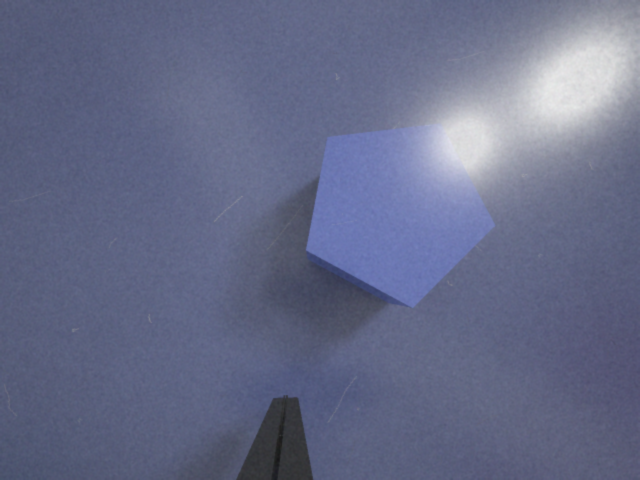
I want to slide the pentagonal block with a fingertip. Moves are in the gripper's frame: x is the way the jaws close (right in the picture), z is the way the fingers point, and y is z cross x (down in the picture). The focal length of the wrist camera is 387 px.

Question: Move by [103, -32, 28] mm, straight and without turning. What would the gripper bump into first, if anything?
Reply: Nothing

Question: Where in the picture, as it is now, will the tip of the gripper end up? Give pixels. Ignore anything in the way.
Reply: [540, 287]

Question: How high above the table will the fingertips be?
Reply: 7 mm
